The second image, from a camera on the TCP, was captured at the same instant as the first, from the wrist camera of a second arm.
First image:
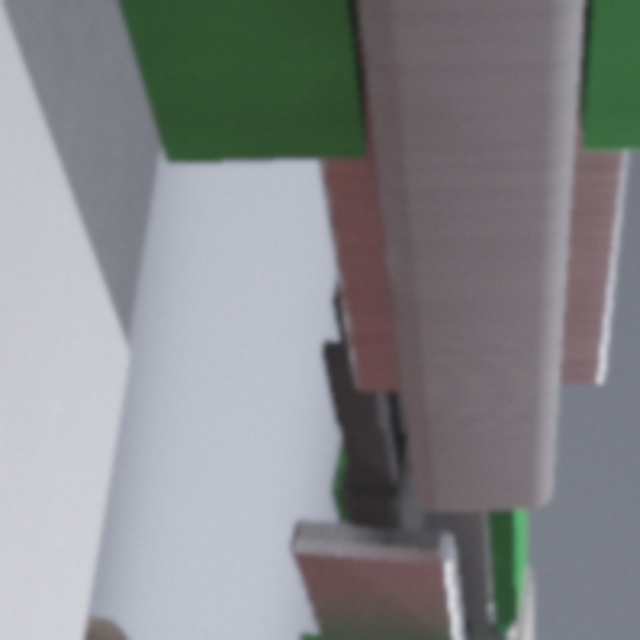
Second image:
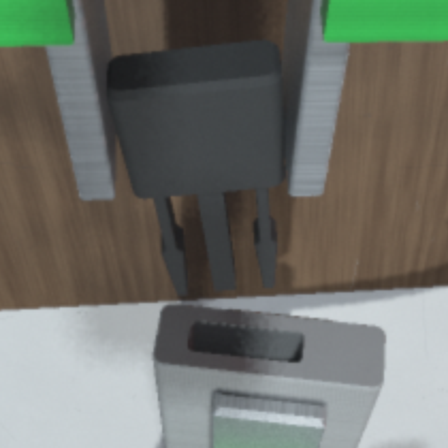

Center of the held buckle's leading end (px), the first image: x=360, y=286
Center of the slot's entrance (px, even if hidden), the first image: x=475, y=312
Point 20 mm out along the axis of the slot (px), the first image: x=478, y=423
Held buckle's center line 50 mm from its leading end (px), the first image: x=396, y=494
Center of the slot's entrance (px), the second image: x=246, y=341
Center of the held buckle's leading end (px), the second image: x=225, y=278
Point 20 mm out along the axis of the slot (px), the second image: x=250, y=281
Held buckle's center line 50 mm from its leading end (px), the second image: x=193, y=76
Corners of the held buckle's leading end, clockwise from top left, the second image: x=176, y=270, x=272, y=261, x=274, y=287, x=177, y=296
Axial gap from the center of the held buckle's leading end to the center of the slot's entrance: 1.3 mm
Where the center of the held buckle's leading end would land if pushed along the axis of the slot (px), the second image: x=225, y=282
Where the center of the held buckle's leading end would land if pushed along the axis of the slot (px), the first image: x=359, y=278
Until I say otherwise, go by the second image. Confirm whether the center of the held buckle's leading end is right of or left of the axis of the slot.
Left
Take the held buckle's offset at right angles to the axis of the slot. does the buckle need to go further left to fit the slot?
no
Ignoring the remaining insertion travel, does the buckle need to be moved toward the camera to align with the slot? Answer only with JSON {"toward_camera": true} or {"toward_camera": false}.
{"toward_camera": true}
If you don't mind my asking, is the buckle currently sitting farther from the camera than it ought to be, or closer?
farther
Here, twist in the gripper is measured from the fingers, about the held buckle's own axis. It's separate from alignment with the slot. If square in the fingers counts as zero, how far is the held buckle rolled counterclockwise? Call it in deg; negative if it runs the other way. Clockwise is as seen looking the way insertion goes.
0
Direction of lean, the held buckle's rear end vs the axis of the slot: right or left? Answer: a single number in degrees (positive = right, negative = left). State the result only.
-6
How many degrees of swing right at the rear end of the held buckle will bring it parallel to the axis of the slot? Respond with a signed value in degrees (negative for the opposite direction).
6
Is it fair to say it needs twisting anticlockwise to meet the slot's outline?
No
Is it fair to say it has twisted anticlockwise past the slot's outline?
Yes
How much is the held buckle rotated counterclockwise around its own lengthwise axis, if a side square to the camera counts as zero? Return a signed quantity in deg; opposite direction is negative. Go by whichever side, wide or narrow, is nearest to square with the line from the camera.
-5
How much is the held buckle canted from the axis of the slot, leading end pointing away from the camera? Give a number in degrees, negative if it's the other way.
0
